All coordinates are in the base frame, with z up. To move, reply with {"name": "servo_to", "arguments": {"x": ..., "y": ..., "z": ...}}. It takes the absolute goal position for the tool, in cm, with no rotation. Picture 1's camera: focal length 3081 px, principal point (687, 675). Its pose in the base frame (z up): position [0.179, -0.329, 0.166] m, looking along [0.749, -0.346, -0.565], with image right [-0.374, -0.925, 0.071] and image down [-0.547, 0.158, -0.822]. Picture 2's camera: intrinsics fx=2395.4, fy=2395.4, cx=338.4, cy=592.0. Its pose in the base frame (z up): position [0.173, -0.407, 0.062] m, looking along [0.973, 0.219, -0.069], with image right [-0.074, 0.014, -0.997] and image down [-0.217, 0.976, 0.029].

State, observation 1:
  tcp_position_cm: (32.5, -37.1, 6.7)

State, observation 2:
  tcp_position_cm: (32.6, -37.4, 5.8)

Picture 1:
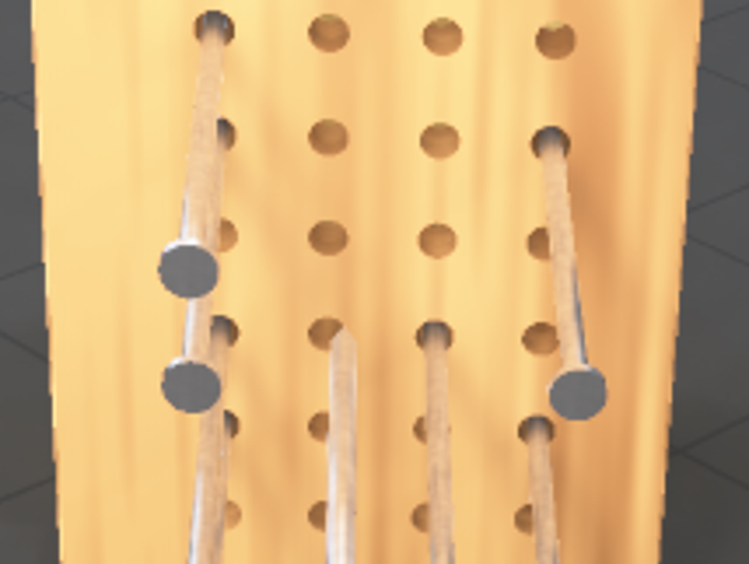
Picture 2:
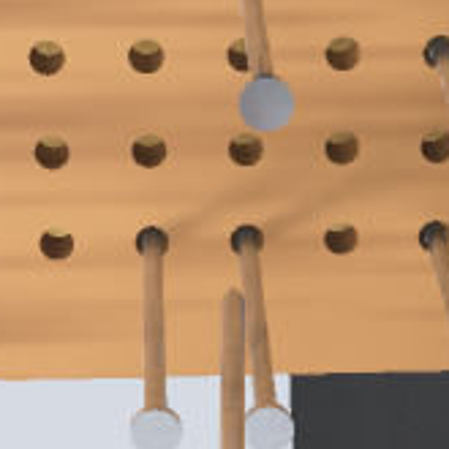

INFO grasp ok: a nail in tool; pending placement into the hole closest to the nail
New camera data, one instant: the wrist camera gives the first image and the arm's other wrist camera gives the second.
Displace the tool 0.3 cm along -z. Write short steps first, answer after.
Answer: Now at (32.6, -37.4, 5.8)
Move by (0.0, 0.0, -0.3)
x: 32.6 + 0.0 = 32.6
y: -37.4 + 0.0 = -37.4
z: 5.8 - 0.3 = 5.5
Answer: {"name": "servo_to", "arguments": {"x": 32.6, "y": -37.4, "z": 5.5}}

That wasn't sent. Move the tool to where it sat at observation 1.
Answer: {"name": "servo_to", "arguments": {"x": 32.5, "y": -37.1, "z": 6.7}}

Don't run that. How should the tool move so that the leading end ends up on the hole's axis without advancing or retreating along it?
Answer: {"name": "servo_to", "arguments": {"x": 32.6, "y": -37.3, "z": 5.5}}
